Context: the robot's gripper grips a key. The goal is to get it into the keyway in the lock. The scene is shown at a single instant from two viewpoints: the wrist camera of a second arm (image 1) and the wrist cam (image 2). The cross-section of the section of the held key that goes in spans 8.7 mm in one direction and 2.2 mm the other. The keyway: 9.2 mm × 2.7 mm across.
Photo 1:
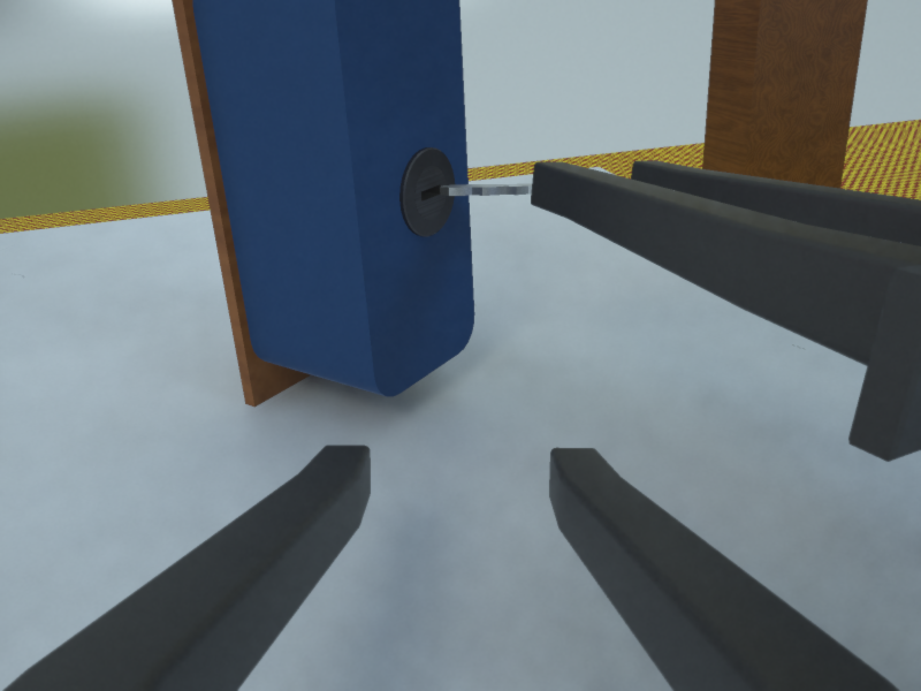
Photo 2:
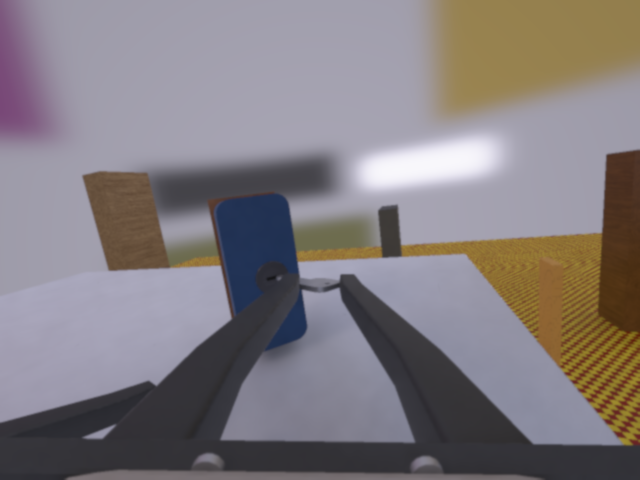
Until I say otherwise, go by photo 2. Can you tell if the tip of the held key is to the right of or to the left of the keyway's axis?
Right
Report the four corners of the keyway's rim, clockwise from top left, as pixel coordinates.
(266, 277), (278, 274), (279, 278), (266, 281)
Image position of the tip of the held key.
(278, 277)
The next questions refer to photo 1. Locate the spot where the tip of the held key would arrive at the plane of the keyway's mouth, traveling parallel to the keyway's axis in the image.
(438, 190)
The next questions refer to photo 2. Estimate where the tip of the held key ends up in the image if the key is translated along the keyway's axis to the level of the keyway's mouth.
(277, 276)
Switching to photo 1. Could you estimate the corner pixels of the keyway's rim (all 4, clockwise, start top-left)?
(420, 191), (440, 184), (440, 193), (421, 201)
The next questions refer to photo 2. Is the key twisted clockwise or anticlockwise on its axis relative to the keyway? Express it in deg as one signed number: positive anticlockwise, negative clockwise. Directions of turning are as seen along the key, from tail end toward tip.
-8
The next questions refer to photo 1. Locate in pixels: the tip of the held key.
(440, 190)
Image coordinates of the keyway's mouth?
(431, 192)
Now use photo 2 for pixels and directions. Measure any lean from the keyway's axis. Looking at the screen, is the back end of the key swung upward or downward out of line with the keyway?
upward
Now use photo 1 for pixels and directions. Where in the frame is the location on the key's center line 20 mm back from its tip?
(512, 189)
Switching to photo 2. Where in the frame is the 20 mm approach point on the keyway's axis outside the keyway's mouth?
(280, 285)
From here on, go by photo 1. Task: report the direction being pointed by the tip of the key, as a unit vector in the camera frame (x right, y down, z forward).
[-0.98, -0.02, 0.17]
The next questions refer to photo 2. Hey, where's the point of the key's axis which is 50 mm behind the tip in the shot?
(330, 286)
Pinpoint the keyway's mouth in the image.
(272, 277)
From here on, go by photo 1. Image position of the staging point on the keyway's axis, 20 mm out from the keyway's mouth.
(492, 200)
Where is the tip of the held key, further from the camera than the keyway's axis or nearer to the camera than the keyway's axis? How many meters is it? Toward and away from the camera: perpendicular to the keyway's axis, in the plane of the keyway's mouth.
Further, 0.0035 m
